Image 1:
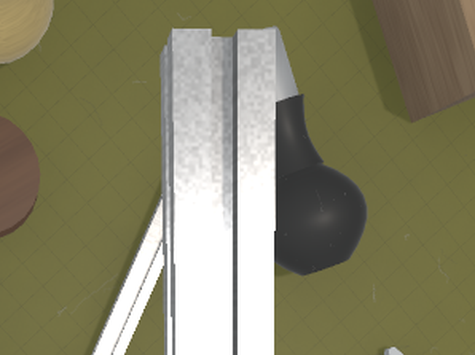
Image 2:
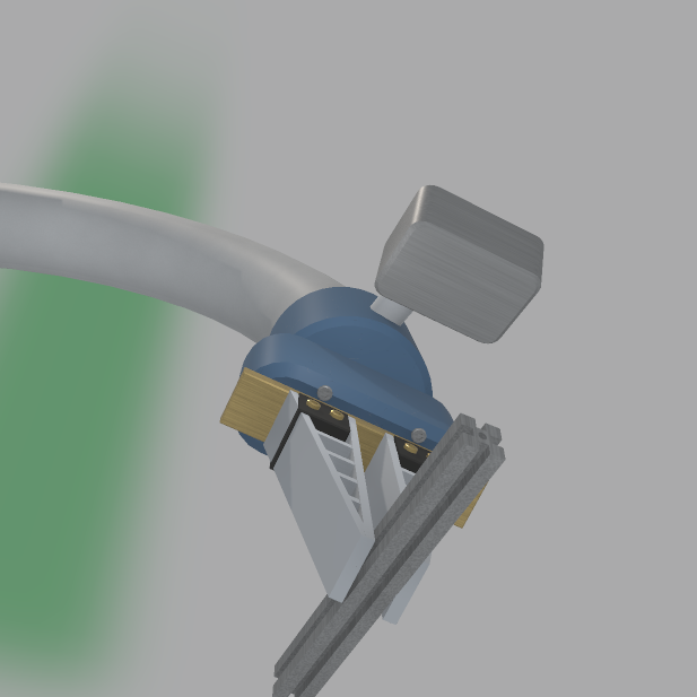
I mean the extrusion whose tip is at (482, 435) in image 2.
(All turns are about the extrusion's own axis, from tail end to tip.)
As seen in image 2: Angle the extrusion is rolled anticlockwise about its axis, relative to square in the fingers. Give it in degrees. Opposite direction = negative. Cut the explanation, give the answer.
+6.3
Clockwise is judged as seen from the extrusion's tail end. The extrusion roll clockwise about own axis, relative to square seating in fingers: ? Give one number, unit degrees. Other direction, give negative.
+6.3
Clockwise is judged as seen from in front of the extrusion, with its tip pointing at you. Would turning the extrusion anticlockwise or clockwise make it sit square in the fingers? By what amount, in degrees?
clockwise, 6.3°
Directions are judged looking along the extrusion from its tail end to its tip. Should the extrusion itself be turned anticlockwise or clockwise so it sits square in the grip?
anticlockwise
